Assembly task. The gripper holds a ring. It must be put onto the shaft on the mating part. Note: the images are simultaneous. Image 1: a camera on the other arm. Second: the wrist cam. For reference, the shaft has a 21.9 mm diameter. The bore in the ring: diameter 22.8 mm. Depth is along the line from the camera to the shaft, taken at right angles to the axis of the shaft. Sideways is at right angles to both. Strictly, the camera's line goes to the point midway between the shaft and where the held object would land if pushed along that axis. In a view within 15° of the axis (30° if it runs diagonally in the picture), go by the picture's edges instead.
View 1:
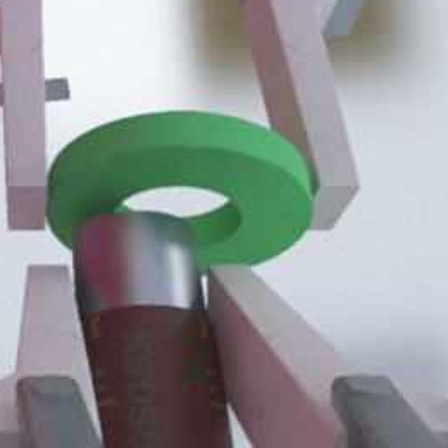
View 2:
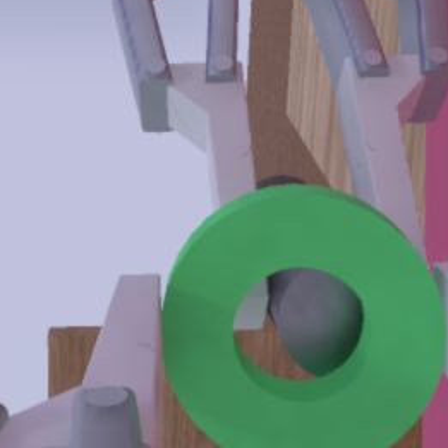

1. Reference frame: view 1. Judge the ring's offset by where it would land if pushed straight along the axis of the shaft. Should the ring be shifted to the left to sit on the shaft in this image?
Yes

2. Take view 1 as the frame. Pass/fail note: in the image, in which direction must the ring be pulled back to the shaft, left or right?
Left

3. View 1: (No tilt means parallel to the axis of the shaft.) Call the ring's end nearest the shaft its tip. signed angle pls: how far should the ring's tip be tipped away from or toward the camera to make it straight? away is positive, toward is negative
+3.7°

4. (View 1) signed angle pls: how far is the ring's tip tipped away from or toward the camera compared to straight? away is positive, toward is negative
-3.7°
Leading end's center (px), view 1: x=176, y=220
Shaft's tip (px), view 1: x=132, y=237
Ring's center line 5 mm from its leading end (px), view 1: x=174, y=195
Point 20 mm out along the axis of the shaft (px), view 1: x=123, y=140
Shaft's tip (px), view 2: x=340, y=319
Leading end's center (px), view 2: x=297, y=317
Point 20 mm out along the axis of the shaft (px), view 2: x=368, y=368
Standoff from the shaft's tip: 2.5 mm
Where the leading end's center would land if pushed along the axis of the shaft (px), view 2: x=295, y=311
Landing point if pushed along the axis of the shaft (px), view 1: x=178, y=233

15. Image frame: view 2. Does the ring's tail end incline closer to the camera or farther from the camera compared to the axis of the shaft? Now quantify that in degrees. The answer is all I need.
Farther, 1.0°

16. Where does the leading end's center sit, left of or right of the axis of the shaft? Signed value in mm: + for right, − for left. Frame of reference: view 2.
-6.4

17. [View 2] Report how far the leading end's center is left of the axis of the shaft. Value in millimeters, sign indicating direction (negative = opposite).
6.4
